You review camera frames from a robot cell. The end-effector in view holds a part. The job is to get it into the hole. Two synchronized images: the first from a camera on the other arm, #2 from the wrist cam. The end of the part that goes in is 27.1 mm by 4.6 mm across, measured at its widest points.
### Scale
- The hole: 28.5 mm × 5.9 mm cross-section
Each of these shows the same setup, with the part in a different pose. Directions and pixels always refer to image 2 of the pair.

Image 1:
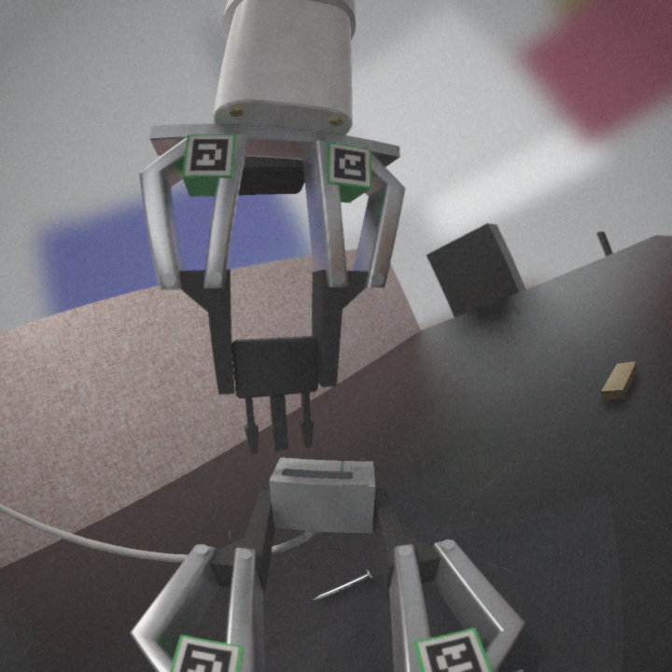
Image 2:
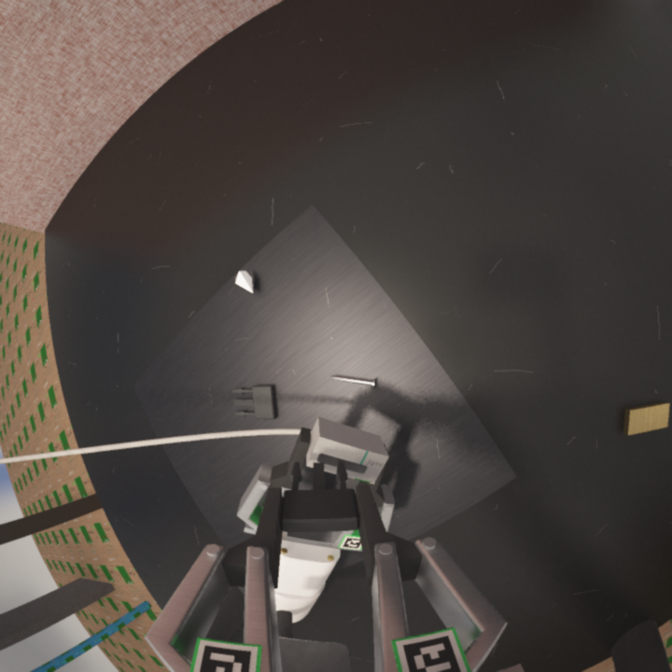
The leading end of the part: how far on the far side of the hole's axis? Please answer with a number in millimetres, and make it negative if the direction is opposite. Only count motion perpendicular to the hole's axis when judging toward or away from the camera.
-7.8
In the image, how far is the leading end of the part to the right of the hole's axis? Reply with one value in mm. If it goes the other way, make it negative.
-12.3
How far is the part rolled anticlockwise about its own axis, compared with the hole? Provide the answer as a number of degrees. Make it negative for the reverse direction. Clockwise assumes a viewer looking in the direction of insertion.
22
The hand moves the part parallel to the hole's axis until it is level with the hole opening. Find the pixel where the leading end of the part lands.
[318, 454]

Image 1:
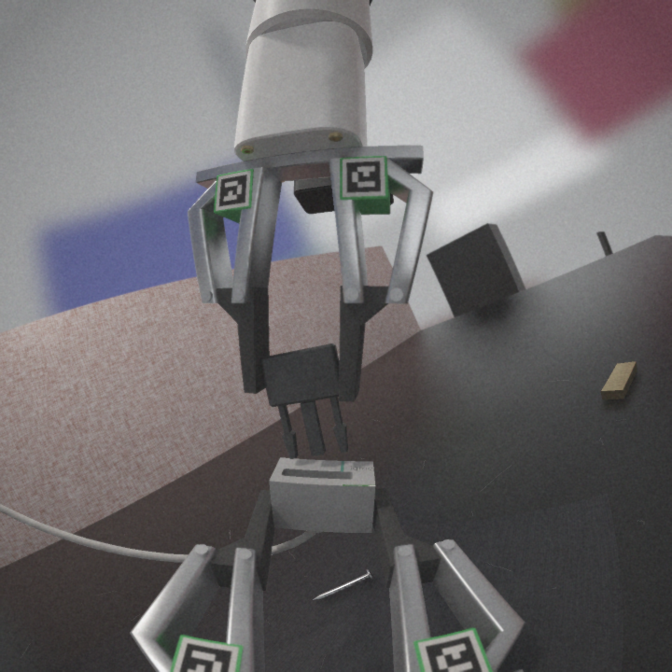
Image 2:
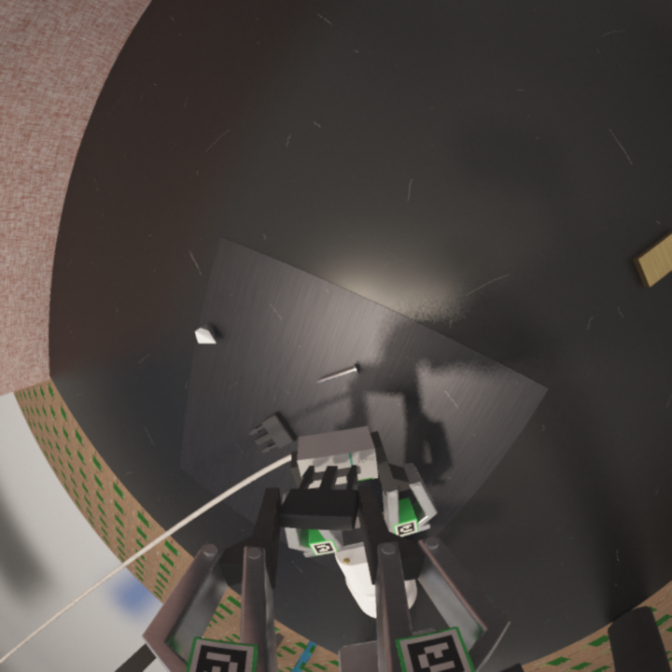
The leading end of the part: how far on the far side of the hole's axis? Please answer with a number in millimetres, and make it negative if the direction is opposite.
-7.6
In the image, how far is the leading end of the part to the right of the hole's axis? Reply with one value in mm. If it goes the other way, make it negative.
-0.5
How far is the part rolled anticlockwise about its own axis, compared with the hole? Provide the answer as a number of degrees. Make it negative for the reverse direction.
-2
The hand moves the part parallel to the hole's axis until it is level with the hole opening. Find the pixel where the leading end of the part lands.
[332, 462]

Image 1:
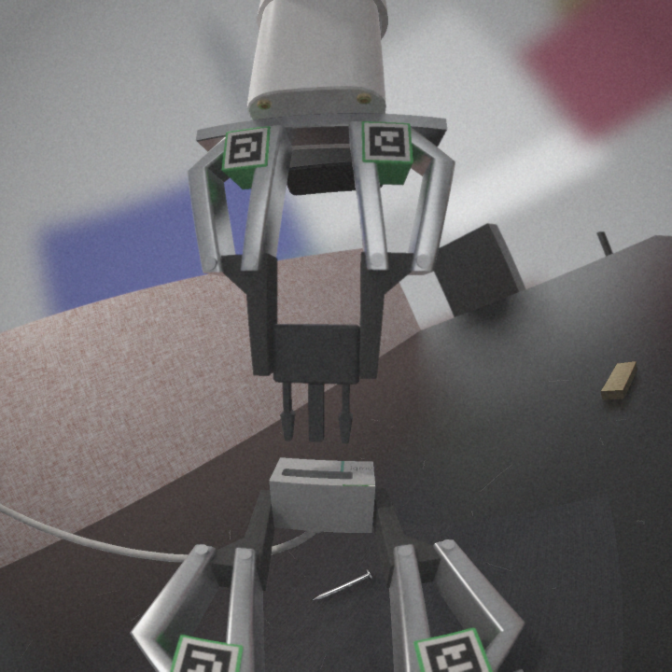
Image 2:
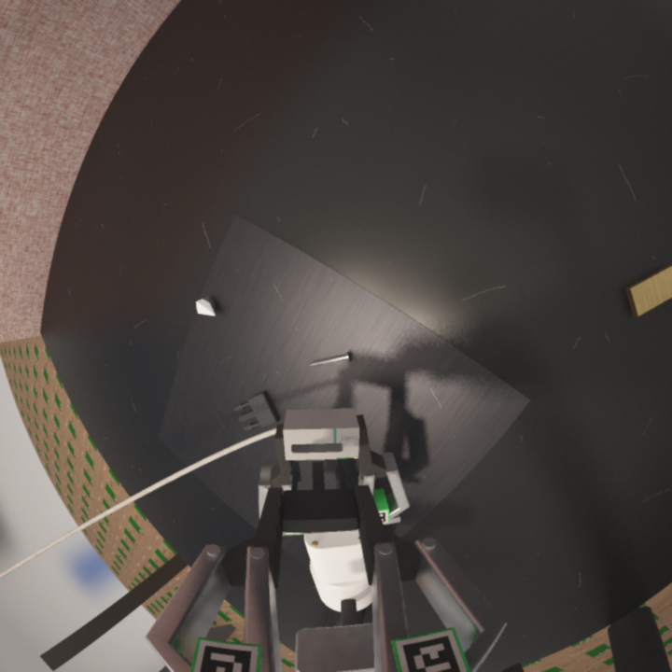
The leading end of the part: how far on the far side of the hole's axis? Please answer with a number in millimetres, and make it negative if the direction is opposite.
0.0
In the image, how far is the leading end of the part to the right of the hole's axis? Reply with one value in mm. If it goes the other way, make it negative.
0.0
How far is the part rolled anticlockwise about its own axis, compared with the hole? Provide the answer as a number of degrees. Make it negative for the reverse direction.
0
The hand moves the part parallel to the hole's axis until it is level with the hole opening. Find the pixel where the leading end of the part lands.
[317, 448]

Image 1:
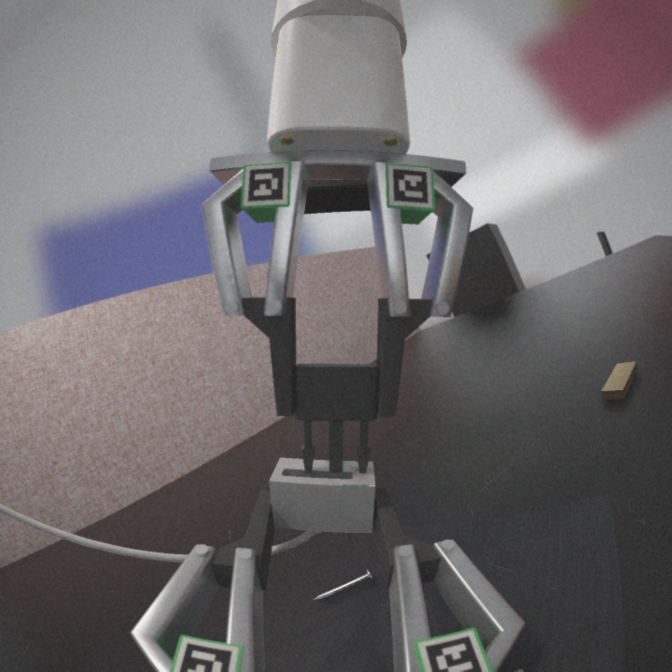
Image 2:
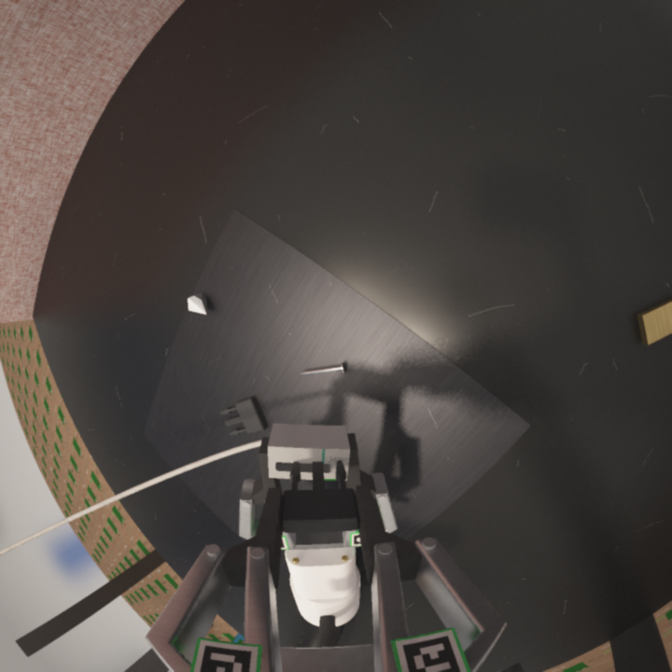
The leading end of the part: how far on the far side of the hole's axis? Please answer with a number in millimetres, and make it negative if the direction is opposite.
-2.5
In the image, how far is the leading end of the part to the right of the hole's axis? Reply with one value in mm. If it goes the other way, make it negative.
7.3
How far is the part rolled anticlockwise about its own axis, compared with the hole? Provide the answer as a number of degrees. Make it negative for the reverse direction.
4
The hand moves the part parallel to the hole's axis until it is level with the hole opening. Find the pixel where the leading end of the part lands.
[317, 464]

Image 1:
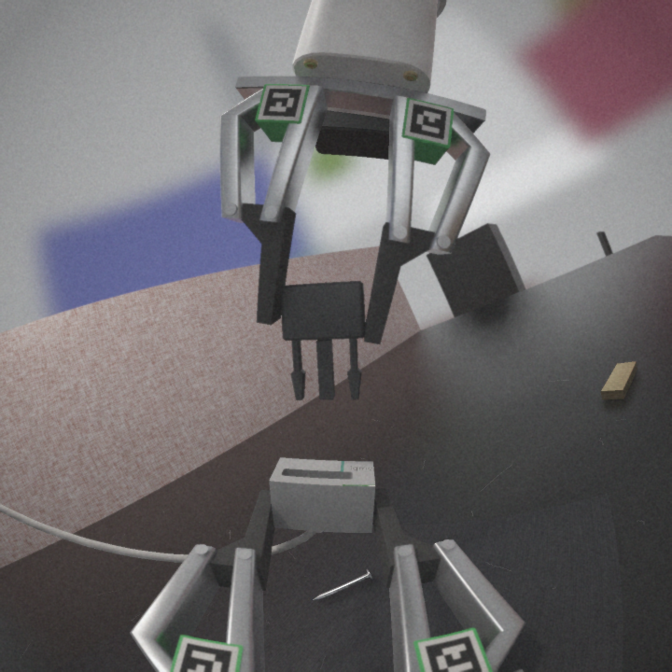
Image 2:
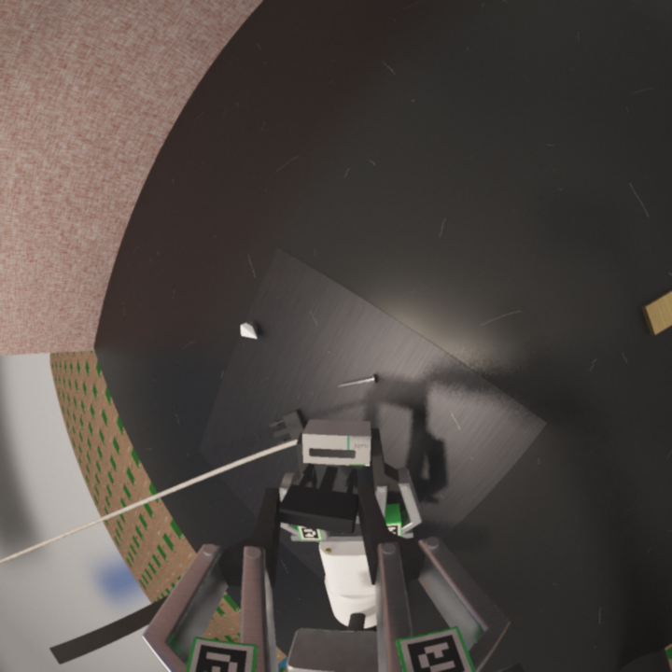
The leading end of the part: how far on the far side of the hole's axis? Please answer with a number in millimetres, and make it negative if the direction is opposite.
-6.9
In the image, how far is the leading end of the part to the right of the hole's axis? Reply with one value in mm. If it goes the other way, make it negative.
2.3
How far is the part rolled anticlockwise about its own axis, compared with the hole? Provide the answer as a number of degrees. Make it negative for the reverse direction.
-4
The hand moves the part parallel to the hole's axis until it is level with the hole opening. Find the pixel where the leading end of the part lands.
[338, 444]

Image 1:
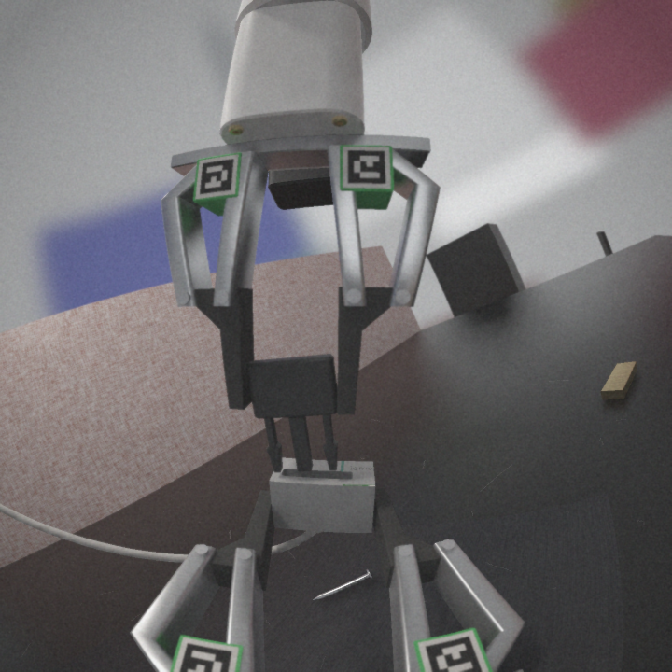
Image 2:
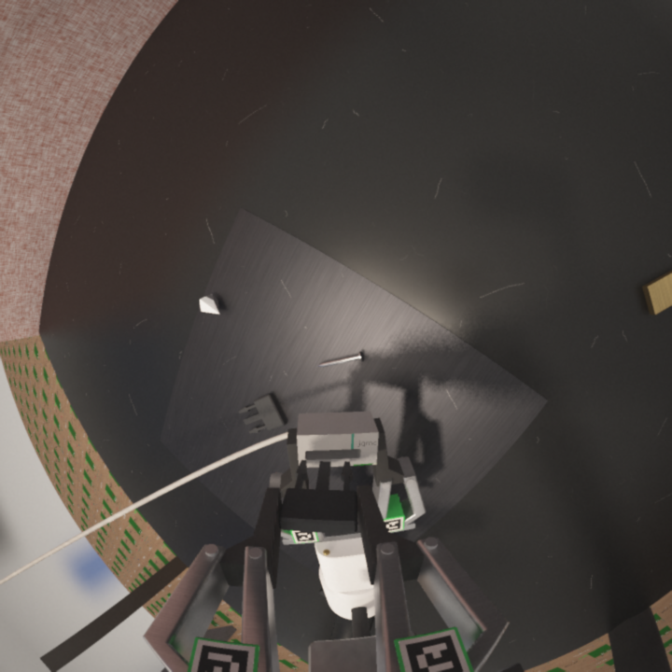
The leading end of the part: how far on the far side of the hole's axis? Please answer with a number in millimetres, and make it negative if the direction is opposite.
2.9
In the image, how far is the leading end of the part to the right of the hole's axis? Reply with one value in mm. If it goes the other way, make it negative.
-4.3
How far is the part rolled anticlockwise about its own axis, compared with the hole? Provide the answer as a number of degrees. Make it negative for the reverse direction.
0
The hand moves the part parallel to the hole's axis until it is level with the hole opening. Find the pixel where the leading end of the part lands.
[325, 460]
